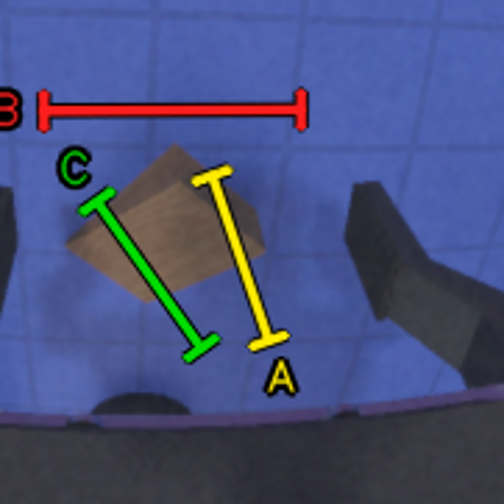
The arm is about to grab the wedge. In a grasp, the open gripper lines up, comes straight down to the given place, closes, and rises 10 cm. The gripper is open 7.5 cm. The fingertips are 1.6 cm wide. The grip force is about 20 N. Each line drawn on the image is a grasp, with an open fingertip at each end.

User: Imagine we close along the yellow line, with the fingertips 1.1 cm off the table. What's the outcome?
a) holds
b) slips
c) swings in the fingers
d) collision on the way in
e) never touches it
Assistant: d
